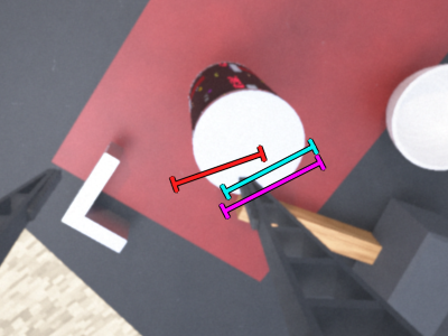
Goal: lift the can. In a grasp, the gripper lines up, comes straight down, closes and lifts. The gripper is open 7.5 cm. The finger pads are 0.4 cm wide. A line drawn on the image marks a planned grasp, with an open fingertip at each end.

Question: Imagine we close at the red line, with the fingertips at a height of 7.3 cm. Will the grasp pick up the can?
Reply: No.
